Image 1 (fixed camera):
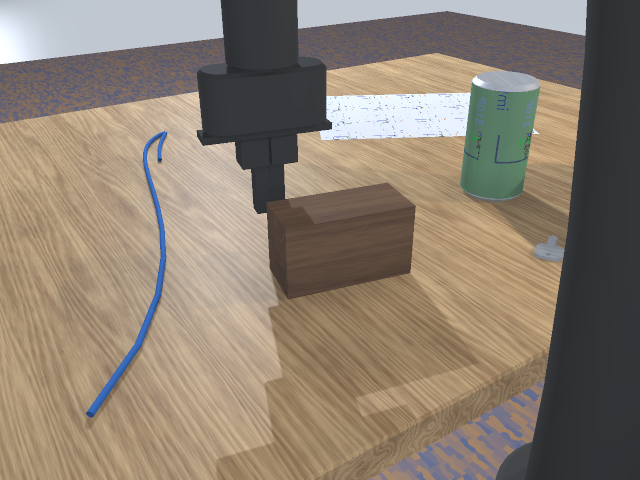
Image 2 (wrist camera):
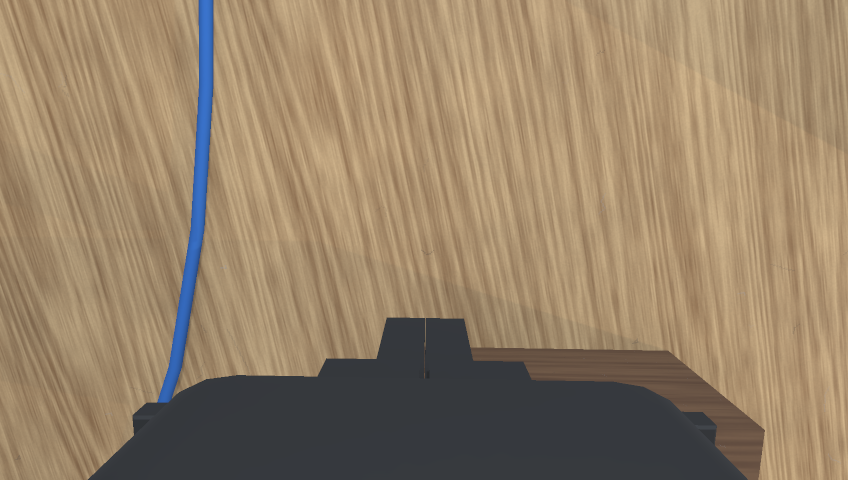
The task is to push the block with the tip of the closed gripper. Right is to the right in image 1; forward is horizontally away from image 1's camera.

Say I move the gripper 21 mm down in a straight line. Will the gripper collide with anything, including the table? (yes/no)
no
